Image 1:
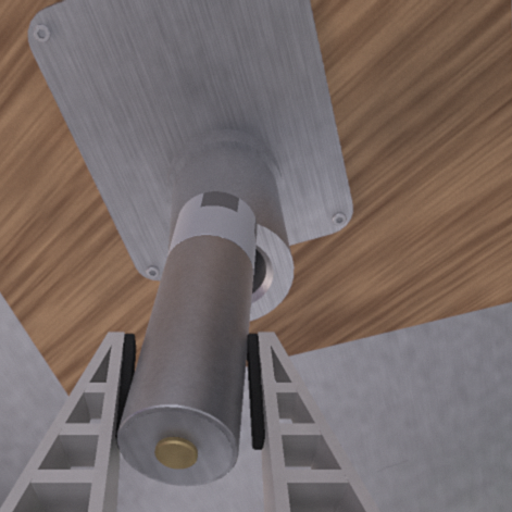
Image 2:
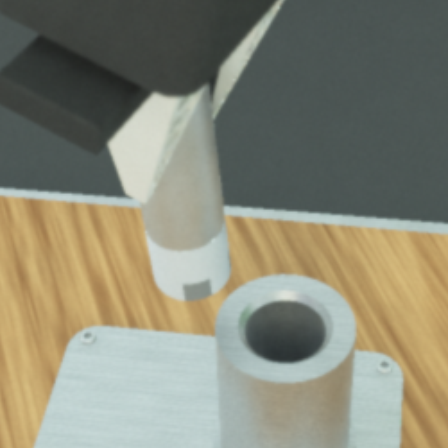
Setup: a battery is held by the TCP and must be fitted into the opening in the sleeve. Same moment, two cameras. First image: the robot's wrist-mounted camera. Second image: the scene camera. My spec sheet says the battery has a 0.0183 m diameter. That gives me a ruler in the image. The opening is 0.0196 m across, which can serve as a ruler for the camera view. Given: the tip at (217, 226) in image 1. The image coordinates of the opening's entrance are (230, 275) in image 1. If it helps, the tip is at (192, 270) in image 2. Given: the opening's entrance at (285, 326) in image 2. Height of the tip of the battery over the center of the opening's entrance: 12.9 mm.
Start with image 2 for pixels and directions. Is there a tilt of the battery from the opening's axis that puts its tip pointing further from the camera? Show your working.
Tip at (192, 270)
30 mm back along its center line: (179, 186)
If it were straight, that would be at (186, 175)
The difference has a component of 9.4 px nearer to the camera
At about 3.05 px/mm, that's 9.4 / 3.05 = 3.1 mm
Its tail end leans asin(3.1 / 30) = 6° that way, so its tip points further from the camera
So: yes
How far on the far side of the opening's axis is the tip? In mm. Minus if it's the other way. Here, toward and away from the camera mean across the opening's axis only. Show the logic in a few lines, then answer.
Image 2: tip at (192, 270), opening at (285, 326)
Image 1: tip at (217, 226), opening at (230, 275)
Let g be the gap along the axis, d the offset away from image 2's camera, and s the offset to the right in image 2
s ≈ -21.7 mm
In image 2 it looks 12.7 mm out along the axis: 0.66 g + 0.75 d + 0.04 s = 12.7
In image 1 it looks -11.2 mm out along the axis: 0.57 g - 0.32 d + 0.75 s = -11.2
Solving: g = 12.8 mm, d = 6.9 mm
So: 6.9
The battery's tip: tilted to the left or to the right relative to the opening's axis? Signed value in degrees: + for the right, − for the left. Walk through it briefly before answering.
Tip at (192, 270)
30 mm back along its center line: (179, 186)
If it were straight, that would be at (186, 175)
The difference has a component of 7.5 px to the left
At about 4.55 px/mm, that's 7.5 / 4.55 = 1.6 mm
Its tail end leans asin(1.6 / 30) = 3° that way, so its tip points to the right
So: 3
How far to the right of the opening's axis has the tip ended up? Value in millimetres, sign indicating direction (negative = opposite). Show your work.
Tip at (192, 270), opening at (285, 326)
Gap along the axis ≈ 12.9 mm
Pushed straight in, it lands at (194, 307)
Its miss has a component of 90.1 px to the left
Scale that way ≈ 4.14 px/mm
Offset = 90.1 / 4.14 = 21.8 mm
So: -21.8
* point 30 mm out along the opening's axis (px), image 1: (235, 350)
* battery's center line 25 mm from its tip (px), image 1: (205, 291)
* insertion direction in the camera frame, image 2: [0.00, 0.78, 0.62]
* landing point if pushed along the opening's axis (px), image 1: (215, 199)
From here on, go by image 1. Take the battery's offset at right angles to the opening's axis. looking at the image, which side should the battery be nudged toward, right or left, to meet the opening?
right
